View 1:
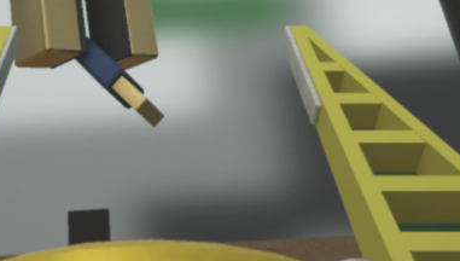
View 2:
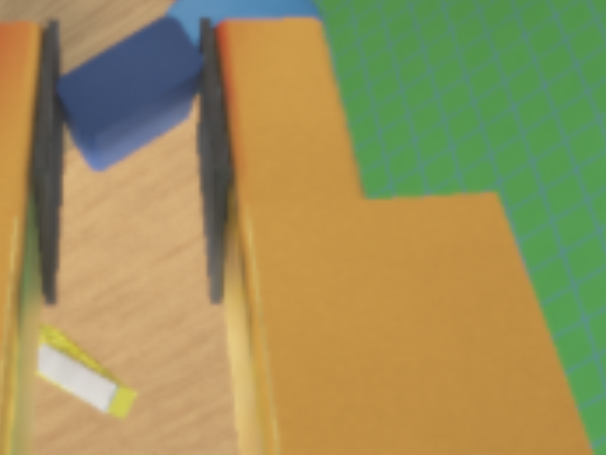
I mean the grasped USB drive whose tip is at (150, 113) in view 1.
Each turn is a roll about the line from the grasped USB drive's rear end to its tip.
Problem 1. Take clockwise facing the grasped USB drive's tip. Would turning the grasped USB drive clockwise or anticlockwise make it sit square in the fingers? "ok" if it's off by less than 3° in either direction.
anticlockwise
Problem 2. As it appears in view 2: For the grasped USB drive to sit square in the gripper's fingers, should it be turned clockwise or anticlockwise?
clockwise
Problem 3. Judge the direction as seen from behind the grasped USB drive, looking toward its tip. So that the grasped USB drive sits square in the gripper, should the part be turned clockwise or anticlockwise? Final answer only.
clockwise
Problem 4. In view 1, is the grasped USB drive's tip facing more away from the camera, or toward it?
toward
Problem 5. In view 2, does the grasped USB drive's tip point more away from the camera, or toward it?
away
